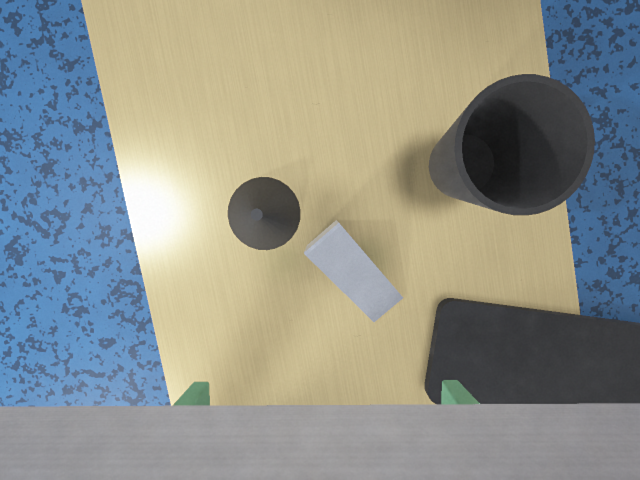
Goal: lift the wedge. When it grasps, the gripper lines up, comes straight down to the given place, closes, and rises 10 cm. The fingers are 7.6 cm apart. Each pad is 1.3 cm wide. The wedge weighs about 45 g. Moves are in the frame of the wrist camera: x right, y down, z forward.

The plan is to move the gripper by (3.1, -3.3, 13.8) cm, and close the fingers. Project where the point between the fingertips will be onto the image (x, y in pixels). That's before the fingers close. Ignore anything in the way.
(367, 268)

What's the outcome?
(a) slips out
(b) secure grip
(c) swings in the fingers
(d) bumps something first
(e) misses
b

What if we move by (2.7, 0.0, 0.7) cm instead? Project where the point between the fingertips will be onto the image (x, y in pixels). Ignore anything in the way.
(403, 391)

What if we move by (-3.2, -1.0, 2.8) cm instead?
(244, 346)

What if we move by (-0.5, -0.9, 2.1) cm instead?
(311, 351)

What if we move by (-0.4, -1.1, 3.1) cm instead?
(314, 340)
